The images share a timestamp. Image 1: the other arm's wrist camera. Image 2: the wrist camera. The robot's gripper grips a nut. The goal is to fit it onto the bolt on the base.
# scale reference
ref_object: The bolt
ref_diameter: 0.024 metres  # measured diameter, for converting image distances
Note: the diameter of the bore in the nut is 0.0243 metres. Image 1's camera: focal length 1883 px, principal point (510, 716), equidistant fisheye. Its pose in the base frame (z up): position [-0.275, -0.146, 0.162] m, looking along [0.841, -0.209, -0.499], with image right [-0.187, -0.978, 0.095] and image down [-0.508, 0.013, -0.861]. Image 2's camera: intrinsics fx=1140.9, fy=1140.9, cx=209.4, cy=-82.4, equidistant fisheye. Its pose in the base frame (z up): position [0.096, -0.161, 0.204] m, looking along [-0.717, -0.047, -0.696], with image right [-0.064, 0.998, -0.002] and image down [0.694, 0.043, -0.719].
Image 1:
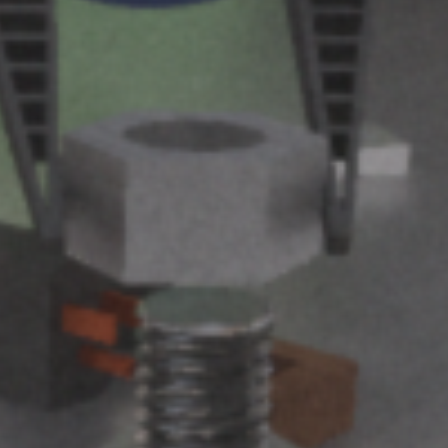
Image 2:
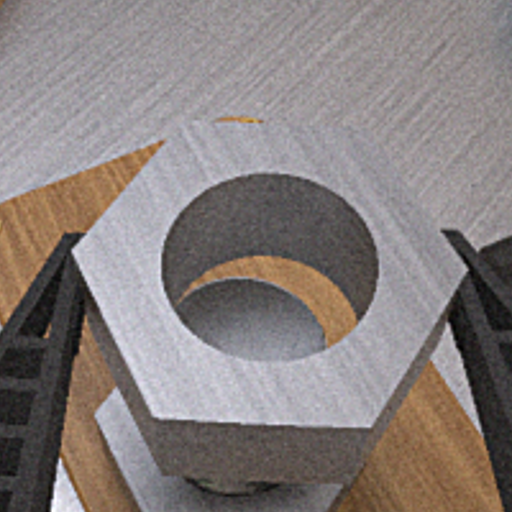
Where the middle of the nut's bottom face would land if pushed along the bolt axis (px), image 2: (261, 366)
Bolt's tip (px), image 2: (240, 349)
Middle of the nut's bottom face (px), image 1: (190, 251)
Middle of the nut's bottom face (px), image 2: (263, 339)
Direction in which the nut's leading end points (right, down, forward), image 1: [-0.10, 0.86, 0.50]
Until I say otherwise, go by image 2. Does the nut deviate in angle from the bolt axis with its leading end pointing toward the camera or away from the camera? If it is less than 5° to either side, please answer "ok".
ok
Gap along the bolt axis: 8.7 mm
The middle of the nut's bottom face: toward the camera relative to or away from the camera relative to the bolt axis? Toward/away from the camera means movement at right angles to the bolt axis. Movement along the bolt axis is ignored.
Toward
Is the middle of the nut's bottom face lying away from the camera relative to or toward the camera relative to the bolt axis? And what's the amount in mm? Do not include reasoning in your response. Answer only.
Toward, 2.3 mm
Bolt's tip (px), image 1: (206, 305)
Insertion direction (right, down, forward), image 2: [0.00, 0.72, 0.70]
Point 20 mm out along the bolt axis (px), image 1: (210, 191)
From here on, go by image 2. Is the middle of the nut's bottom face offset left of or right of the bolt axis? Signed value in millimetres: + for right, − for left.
3.0
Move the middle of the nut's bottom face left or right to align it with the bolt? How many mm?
Left, 3.0 mm
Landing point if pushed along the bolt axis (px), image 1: (188, 300)
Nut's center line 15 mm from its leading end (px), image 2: (268, 285)
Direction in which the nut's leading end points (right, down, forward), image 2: [0.00, 0.72, 0.70]
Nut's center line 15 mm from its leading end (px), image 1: (193, 166)
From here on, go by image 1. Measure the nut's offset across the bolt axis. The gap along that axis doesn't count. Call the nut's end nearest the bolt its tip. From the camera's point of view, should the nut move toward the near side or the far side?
Toward the near side.
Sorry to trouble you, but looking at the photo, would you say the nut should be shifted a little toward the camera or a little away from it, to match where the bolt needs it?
toward
